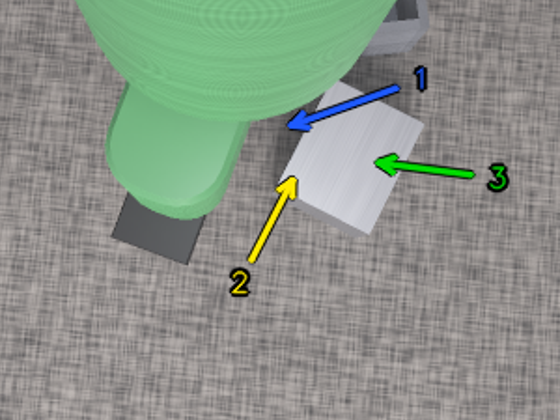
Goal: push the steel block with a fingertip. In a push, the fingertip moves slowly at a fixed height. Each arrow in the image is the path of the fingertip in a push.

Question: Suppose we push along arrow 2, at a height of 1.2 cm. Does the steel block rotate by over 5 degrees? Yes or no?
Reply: Yes
